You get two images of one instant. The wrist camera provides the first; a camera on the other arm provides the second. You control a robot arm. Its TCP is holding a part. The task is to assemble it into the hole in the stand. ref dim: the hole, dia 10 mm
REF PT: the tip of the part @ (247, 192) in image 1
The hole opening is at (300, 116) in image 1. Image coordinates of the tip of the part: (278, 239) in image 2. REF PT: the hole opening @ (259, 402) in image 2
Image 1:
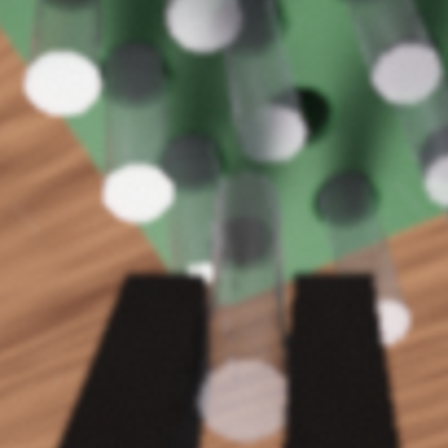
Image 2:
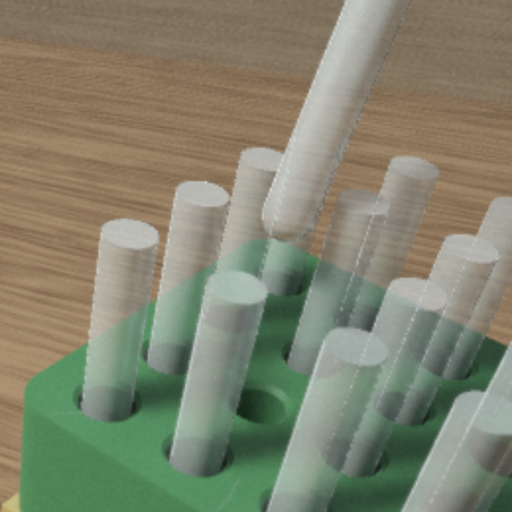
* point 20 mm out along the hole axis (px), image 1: (318, 192)
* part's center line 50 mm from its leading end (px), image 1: (246, 377)
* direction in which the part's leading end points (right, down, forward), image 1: [-0.07, -0.28, 0.96]
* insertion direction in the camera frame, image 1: [-0.16, -0.52, 0.84]
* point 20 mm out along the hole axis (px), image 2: (288, 300)
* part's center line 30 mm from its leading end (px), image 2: (364, 34)
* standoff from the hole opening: 24.0 mm
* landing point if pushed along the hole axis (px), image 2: (245, 363)
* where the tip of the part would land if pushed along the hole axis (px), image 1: (232, 99)
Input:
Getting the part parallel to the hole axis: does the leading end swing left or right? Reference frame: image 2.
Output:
right
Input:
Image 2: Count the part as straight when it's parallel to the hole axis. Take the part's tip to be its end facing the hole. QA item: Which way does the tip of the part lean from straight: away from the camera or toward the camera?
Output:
The tip leans 14° toward the camera.
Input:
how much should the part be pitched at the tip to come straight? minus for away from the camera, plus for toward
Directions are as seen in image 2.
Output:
-14°
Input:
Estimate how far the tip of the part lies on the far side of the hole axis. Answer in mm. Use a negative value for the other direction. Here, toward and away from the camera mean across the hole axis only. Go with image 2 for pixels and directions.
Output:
10.3
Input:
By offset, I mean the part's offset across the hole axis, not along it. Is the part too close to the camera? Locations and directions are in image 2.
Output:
No.
